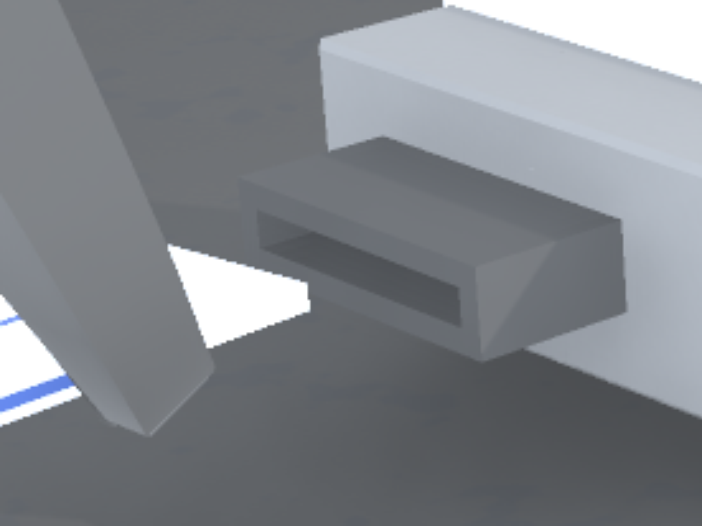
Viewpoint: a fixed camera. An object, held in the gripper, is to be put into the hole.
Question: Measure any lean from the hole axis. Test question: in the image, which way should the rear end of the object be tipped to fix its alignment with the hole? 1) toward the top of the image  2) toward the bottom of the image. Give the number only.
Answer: 1
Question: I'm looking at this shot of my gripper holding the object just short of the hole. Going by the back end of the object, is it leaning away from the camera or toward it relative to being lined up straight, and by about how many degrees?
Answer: Toward the camera, 4.1°
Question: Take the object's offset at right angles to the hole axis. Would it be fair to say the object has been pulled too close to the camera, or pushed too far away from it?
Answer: pushed
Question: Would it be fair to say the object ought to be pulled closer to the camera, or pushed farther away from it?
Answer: pulled
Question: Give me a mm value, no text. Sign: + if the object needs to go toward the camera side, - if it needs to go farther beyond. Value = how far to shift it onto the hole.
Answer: 1.9
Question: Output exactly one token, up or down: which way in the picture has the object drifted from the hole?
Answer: up
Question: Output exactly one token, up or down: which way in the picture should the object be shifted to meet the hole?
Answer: down
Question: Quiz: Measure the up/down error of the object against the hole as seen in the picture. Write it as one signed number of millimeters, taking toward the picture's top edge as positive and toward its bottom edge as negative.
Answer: +3.5 mm
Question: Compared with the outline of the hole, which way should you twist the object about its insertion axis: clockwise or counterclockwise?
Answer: Twist it clockwise.
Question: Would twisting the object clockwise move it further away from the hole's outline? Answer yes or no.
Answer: No
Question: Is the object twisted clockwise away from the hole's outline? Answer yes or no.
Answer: No
